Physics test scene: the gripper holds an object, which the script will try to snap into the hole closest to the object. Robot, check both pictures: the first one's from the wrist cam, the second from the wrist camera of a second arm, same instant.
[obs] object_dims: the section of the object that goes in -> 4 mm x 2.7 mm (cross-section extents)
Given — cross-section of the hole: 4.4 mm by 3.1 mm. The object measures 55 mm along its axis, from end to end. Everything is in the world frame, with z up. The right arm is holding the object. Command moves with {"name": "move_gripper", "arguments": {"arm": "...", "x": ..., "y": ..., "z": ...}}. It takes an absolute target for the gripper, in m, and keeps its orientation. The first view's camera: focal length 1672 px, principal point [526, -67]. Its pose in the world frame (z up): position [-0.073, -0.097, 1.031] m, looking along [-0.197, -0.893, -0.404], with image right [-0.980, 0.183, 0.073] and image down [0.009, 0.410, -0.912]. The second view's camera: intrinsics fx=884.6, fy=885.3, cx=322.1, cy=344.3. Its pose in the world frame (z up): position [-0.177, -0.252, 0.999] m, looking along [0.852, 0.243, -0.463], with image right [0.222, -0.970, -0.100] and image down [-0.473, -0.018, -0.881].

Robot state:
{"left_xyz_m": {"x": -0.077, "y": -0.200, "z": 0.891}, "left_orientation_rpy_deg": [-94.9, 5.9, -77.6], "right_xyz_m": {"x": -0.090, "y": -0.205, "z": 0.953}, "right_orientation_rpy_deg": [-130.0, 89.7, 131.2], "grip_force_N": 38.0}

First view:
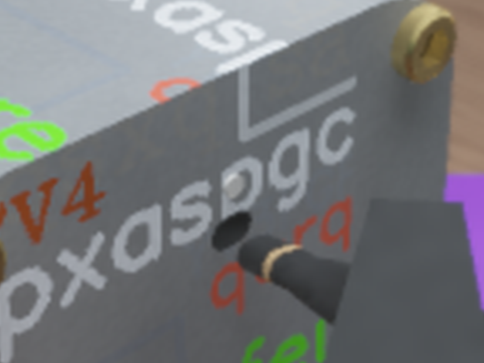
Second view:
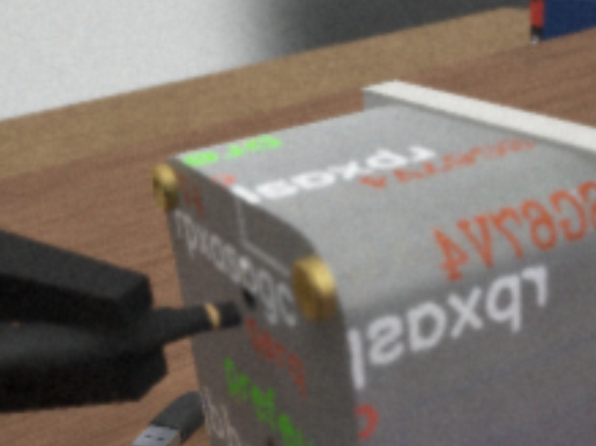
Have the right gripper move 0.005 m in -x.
{"name": "move_gripper", "arguments": {"arm": "right", "x": -0.095, "y": -0.205, "z": 0.953}}
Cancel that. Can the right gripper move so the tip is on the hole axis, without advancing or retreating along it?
{"name": "move_gripper", "arguments": {"arm": "right", "x": -0.090, "y": -0.205, "z": 0.954}}
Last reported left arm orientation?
[-94.9, 5.9, -77.6]
